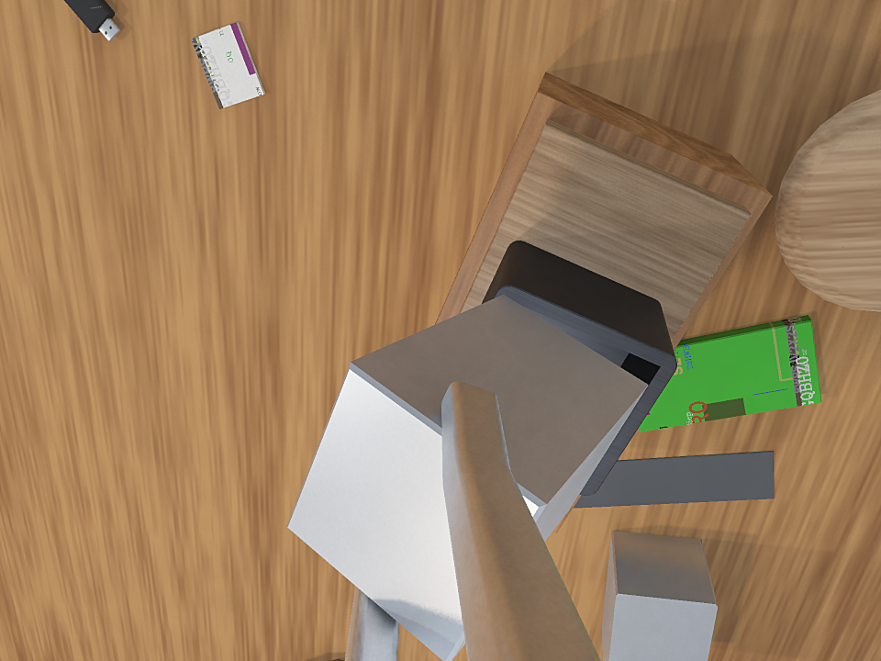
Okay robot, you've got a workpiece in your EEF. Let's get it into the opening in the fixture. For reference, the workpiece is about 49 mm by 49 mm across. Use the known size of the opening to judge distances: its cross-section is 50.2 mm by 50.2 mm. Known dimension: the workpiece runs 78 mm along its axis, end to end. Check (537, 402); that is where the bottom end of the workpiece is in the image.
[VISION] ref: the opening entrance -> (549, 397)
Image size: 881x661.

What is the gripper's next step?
Swing the workpiece's rear end 20° right and 9° away from the camera, pivoting on its tip. Move the workpiece 3.4 mm right and 4.2 mm away from the camera. Then push it straight in.
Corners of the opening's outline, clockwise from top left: (509, 300), (660, 366), (585, 484), (448, 425)
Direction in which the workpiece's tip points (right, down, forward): [0.50, -0.23, 0.84]
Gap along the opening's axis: 11.1 mm
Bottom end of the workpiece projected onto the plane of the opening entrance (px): (539, 385)
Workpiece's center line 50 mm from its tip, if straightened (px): (528, 509)
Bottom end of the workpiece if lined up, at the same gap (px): (548, 415)
